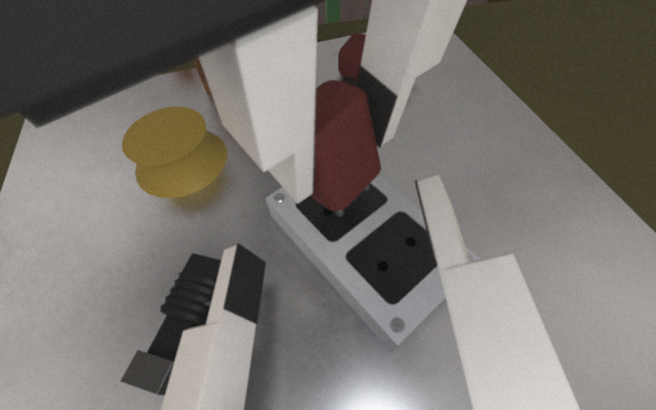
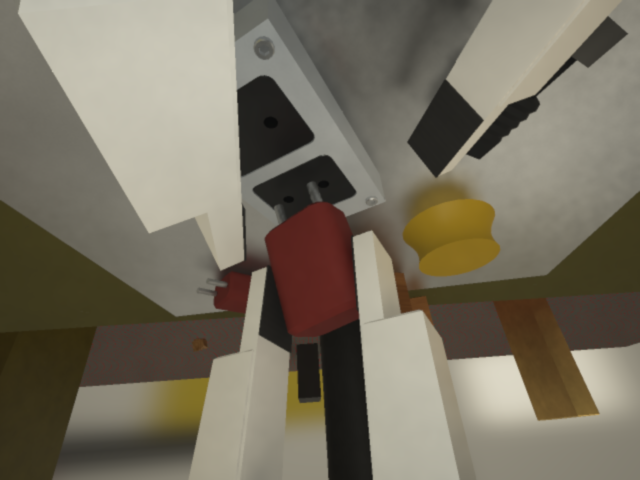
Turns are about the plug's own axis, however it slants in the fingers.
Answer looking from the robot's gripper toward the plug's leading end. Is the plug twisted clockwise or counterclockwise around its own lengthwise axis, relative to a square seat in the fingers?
counterclockwise
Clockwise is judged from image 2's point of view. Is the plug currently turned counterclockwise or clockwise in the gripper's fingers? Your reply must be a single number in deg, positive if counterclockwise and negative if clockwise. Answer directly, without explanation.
5
